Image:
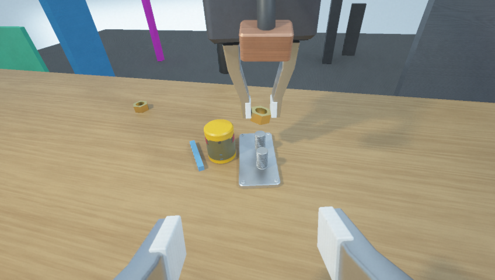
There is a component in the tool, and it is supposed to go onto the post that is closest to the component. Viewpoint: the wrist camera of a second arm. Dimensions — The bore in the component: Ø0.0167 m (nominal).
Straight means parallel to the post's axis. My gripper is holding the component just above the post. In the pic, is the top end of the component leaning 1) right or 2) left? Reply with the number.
1
